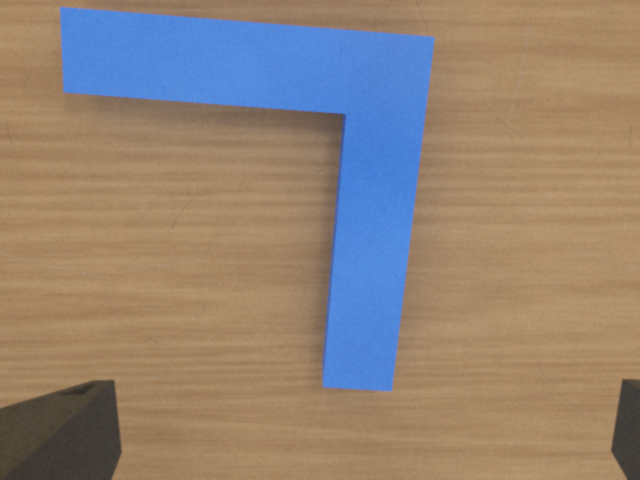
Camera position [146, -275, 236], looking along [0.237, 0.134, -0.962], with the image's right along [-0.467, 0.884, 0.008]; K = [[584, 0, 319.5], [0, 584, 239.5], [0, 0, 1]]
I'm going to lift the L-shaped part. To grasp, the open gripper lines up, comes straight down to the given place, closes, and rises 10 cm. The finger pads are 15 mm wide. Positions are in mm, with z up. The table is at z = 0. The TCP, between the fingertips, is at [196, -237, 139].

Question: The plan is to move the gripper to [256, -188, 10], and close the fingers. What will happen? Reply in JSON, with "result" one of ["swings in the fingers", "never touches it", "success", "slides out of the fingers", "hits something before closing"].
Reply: {"result": "never touches it"}

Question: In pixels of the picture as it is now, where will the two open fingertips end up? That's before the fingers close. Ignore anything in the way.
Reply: [264, 403] and [479, 403]

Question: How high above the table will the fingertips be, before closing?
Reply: 10 mm

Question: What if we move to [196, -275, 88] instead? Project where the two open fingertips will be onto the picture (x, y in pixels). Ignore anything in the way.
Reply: [49, 248] and [404, 248]

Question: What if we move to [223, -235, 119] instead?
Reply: [111, 462] and [515, 461]

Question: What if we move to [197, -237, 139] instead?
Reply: [116, 420] and [613, 419]
